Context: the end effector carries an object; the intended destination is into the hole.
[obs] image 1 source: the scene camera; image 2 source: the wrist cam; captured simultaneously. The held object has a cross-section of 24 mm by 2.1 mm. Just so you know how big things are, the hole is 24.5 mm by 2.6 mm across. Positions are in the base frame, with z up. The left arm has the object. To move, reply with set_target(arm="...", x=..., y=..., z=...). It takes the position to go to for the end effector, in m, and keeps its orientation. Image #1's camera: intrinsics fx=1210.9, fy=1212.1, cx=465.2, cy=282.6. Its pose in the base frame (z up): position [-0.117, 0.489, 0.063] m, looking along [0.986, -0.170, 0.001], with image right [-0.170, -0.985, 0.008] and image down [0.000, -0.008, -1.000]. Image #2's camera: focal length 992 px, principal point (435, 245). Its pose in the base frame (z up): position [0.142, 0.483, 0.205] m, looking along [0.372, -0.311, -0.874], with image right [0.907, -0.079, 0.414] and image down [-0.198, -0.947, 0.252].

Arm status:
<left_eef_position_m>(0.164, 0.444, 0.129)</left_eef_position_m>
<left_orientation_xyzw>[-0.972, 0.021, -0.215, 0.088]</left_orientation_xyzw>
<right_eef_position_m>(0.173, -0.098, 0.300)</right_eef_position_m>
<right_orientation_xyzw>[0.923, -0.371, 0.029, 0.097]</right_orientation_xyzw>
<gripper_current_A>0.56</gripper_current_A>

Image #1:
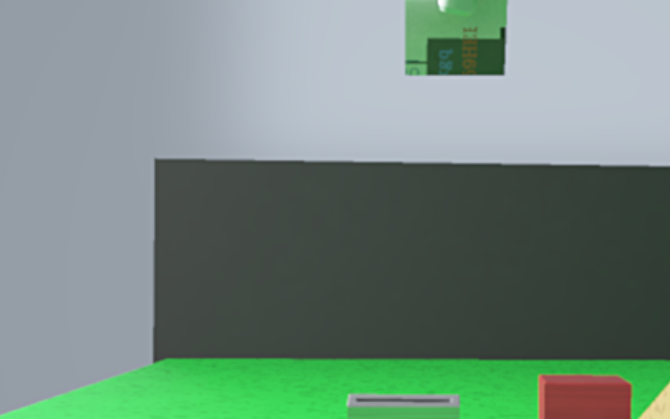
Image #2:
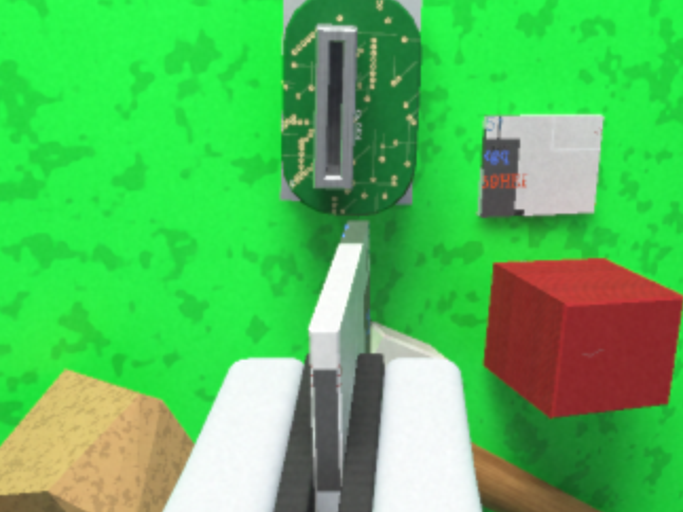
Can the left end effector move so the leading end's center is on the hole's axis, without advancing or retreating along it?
set_target(arm="left", x=0.163, y=0.457, z=0.128)

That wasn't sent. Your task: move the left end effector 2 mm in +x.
set_target(arm="left", x=0.166, y=0.444, z=0.129)
